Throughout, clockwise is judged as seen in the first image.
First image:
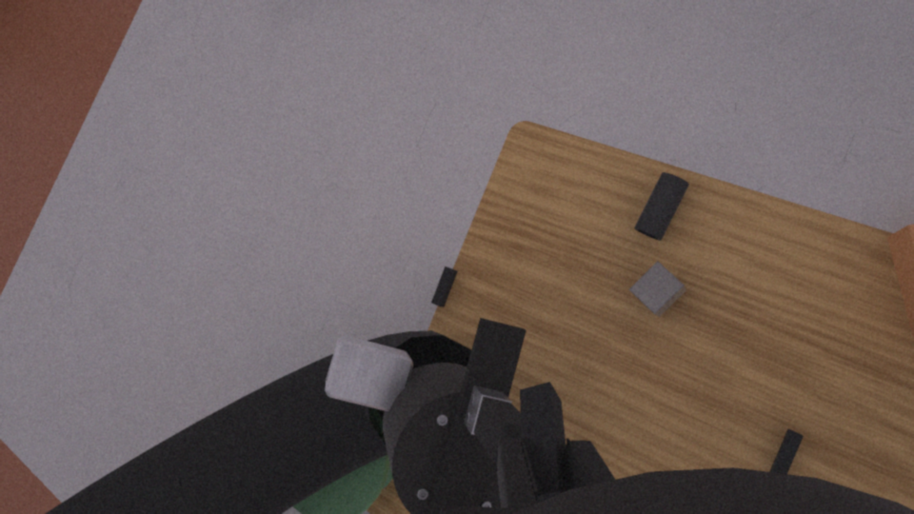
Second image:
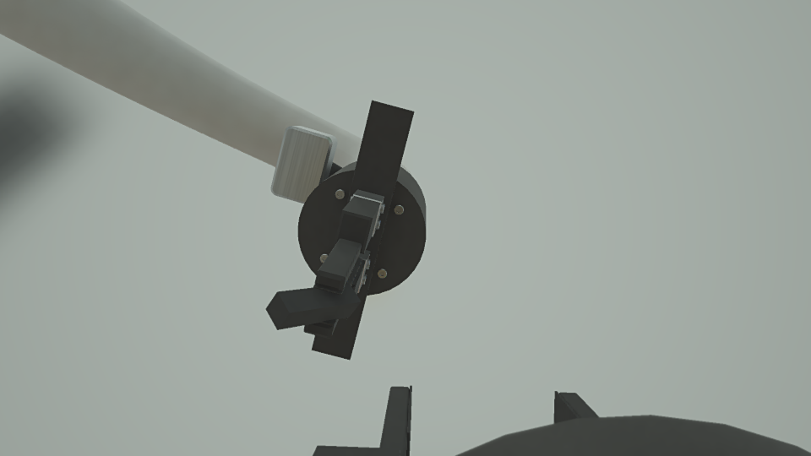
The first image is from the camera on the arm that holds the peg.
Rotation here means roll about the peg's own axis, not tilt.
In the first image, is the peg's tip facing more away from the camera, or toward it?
Away

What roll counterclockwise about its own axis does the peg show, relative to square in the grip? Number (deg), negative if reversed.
27

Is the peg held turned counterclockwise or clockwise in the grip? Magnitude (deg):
27 degrees counterclockwise
